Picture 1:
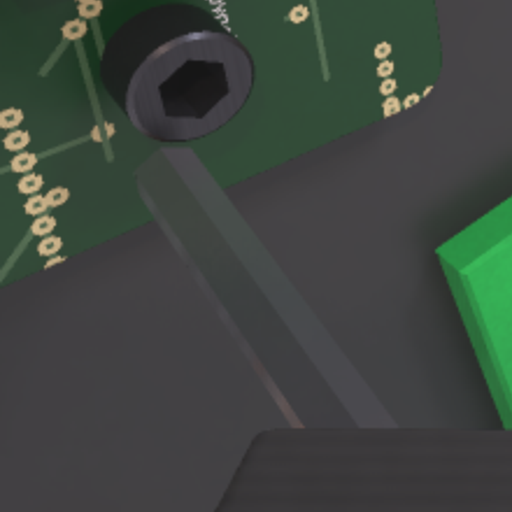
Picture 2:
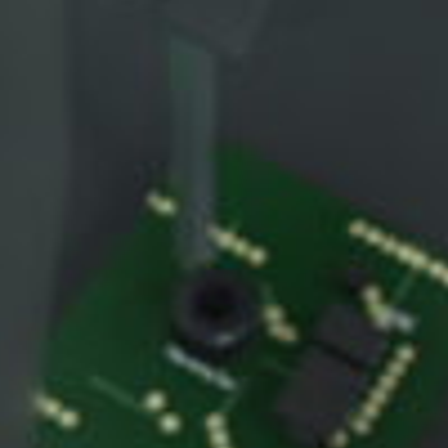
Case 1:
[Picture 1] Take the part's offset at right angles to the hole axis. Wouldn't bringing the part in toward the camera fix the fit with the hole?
Yes
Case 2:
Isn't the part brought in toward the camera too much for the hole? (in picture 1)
No
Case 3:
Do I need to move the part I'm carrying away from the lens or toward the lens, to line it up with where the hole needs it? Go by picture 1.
I need to move it toward the lens.
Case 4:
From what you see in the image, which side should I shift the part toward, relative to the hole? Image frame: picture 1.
The right
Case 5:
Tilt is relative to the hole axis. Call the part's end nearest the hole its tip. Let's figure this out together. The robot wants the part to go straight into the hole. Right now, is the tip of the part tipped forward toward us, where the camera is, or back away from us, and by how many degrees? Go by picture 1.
Forward toward us, 4 degrees.
